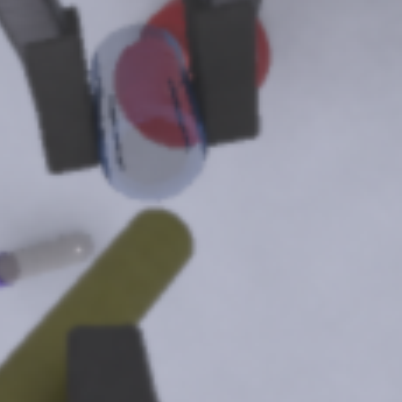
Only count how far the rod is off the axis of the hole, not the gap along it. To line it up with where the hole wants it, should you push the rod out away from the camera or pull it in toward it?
Pull in
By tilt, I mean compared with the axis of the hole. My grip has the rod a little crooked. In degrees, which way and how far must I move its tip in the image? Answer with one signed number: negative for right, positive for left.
30°
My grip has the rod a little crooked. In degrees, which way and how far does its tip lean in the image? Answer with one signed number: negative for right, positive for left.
-30°
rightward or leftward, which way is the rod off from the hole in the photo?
leftward
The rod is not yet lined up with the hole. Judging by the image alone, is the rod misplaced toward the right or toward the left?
Toward the left
